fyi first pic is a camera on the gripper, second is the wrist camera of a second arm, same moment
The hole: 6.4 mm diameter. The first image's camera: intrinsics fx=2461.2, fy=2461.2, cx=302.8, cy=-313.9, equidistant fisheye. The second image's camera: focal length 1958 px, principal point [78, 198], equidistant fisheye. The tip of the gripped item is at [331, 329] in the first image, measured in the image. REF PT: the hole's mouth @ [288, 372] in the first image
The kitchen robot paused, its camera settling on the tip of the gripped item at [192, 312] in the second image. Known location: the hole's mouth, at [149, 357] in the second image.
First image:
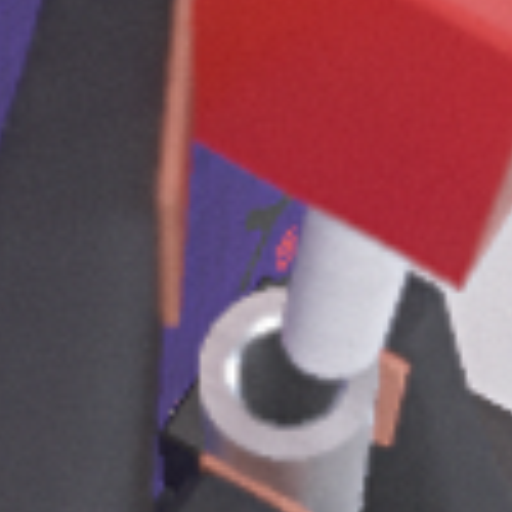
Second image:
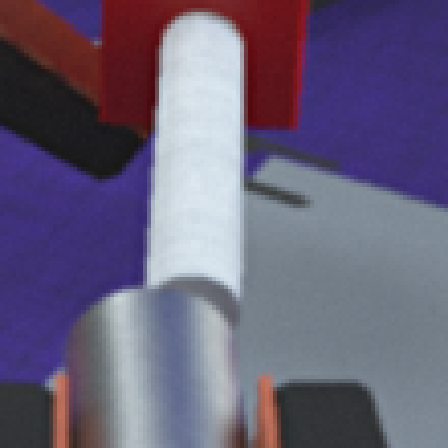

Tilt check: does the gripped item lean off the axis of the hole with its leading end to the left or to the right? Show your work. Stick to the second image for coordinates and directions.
Leading end at [192, 312]
30 mm back along its center line: [201, 54]
If it were straight, that would be at [162, 64]
The difference has a component of 40.4 px to the right
At about 13.32 px/mm, that's 40.4 / 13.32 = 3.0 mm
Its rear end leans asin(3.0 / 30) = 6° that way, so its leading end points to the left
So: left

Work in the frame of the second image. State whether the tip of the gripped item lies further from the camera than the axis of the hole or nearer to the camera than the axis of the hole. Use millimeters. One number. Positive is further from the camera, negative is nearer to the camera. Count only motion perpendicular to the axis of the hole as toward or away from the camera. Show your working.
The second image: leading end at [192, 312], hole at [149, 357]
The first image: leading end at [331, 329], hole at [288, 372]
Let g be the gap along the axis, d the offset away from the second image's camera, and s the offset to the right in the second image
s ≈ 2.9 mm
In the second image it looks 2.6 mm out along the axis: 0.64 g - 0.77 d + 0.01 s = 2.6
In the first image it looks 2.6 mm out along the axis: 0.29 g + 0.56 d + 0.78 s = 2.6
Solving: g = 2.9 mm, d = -0.9 mm
So: -0.9
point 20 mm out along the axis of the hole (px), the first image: [291, 263]
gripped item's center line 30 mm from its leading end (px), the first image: [395, 102]
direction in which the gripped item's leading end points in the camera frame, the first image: [-0.09, 0.59, 0.80]
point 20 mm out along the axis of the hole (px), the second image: [133, 174]
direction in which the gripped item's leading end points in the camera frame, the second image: [-0.07, 0.60, -0.80]
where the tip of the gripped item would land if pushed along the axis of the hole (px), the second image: [195, 340]
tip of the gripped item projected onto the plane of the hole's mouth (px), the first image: [330, 344]

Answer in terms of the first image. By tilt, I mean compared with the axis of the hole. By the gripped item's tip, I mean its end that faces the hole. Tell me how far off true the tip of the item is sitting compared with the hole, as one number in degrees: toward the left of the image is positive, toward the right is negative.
4°

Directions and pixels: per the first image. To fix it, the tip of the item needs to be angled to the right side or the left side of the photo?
It needs to be angled to the right side.
